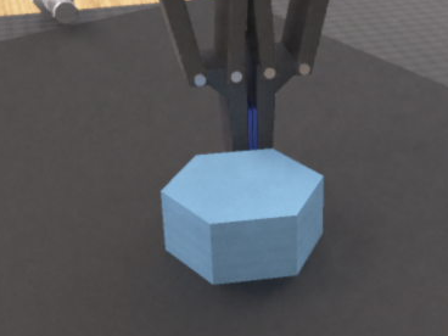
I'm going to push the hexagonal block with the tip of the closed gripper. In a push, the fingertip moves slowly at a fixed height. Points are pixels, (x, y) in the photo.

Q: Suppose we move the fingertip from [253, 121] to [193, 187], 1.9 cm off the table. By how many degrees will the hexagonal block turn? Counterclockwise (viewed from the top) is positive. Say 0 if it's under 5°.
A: 27
